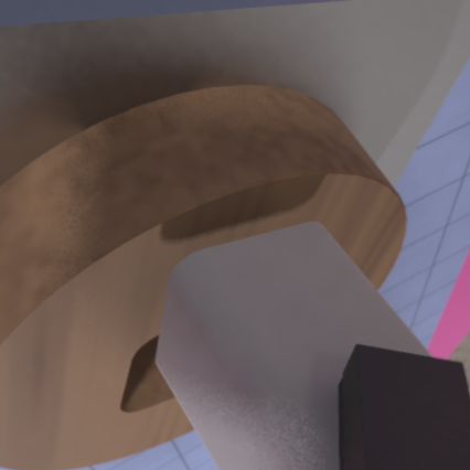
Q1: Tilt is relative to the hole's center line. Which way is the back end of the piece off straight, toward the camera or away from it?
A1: Toward the camera, by 7°.

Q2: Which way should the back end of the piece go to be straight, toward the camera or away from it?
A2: Away from the camera, by 7°.

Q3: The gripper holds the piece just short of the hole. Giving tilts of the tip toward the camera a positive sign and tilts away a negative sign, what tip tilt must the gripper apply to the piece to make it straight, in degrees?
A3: +7°

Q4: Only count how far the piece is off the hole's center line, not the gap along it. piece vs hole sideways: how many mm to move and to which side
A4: 11 mm, left

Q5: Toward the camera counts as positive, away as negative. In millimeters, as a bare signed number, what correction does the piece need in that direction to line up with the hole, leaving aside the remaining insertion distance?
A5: -32

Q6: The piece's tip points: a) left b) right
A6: a

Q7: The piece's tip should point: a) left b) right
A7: b

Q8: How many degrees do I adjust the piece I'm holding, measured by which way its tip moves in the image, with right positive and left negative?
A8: 3°
